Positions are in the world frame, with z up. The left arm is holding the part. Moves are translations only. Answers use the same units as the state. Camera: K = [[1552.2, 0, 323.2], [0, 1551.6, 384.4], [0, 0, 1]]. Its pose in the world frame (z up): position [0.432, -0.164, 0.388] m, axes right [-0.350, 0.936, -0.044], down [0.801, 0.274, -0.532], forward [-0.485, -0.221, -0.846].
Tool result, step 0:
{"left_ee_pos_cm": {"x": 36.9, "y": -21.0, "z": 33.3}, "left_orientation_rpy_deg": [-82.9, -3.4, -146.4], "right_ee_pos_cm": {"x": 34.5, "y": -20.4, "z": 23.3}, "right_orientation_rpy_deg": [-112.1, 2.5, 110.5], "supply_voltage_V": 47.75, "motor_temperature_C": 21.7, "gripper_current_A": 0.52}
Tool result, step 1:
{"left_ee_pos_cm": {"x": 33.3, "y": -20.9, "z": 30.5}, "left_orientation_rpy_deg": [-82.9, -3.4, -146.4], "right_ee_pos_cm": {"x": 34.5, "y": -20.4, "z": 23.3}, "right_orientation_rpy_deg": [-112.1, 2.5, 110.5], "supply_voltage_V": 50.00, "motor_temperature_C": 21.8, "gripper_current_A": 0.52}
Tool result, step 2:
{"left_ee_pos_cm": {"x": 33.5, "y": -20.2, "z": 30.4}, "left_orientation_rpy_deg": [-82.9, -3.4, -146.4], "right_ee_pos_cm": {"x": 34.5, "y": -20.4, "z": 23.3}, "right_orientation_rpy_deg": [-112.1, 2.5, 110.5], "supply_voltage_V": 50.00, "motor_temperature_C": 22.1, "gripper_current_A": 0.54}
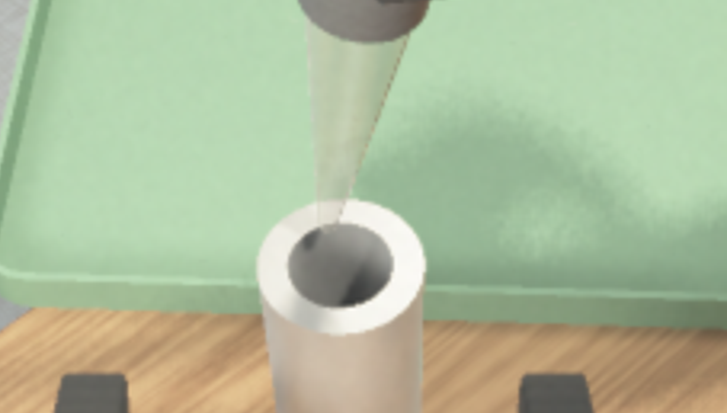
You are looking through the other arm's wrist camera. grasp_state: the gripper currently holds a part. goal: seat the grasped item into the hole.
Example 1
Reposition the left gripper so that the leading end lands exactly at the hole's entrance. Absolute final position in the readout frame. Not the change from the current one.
{"x": 33.7, "y": -20.0, "z": 30.1}

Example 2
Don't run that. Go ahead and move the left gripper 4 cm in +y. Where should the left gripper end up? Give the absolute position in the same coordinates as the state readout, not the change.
{"x": 33.5, "y": -16.2, "z": 30.4}
